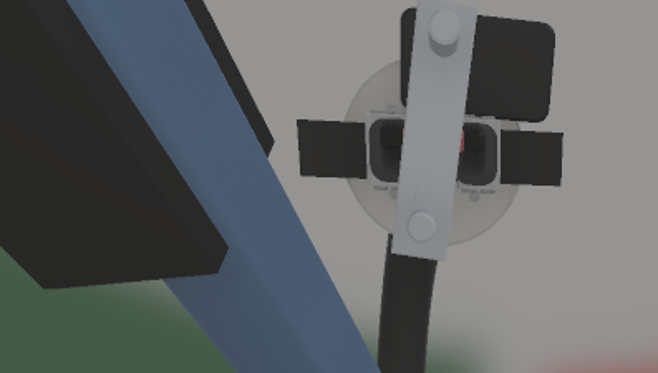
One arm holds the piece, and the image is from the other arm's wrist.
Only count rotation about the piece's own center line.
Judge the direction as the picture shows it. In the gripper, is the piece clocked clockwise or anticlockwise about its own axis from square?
clockwise

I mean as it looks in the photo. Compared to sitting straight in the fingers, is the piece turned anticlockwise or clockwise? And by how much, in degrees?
clockwise, 8 degrees

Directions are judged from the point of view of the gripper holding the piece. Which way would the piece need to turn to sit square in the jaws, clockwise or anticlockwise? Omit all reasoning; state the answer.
clockwise
